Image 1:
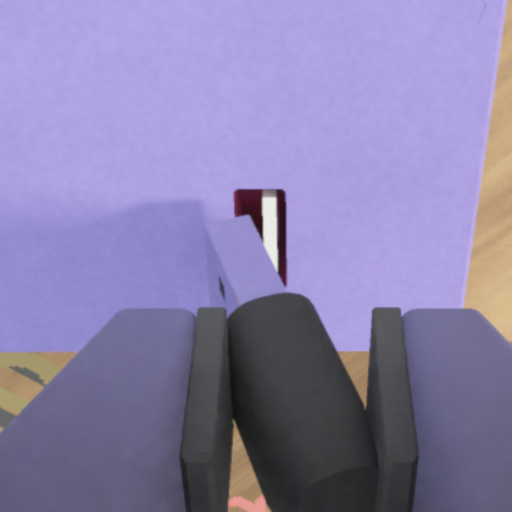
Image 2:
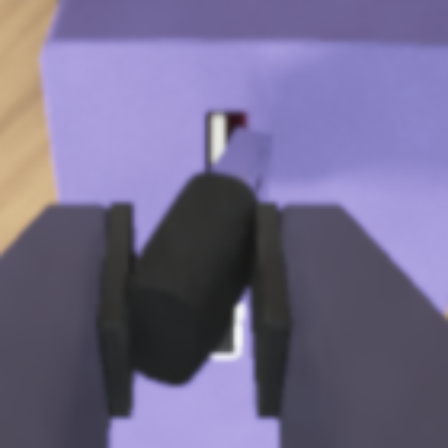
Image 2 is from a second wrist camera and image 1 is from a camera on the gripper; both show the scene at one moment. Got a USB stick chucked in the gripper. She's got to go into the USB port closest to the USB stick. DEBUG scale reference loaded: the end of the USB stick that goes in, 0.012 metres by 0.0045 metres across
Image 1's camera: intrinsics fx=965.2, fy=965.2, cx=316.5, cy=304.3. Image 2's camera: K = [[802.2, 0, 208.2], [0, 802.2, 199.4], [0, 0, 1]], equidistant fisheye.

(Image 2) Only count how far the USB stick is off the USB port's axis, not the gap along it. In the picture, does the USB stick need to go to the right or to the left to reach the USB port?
It needs to go to the left.
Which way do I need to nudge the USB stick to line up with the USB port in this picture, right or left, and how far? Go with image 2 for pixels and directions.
Left, 3 mm
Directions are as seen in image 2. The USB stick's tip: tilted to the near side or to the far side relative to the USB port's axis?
Far side
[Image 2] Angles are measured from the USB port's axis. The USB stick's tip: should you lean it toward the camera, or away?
toward
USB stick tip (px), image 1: x=228, y=263
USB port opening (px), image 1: x=261, y=241
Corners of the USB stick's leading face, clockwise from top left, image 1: x=203, y=222, x=249, y=212, x=251, y=301, x=209, y=311
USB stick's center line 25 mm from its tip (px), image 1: x=316, y=462
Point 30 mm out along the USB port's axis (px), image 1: x=250, y=469
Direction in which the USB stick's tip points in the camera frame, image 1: [-0.35, -0.68, 0.65]
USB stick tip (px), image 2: x=252, y=173
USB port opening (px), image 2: x=225, y=153
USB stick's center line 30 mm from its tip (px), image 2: x=160, y=337
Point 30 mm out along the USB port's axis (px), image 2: x=233, y=340
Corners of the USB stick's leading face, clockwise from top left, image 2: x=236, y=126, x=273, y=133, x=266, y=218, x=232, y=210
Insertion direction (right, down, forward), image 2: [-0.01, -0.64, 0.77]
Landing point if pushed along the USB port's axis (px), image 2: x=250, y=154
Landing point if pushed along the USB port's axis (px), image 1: x=230, y=240
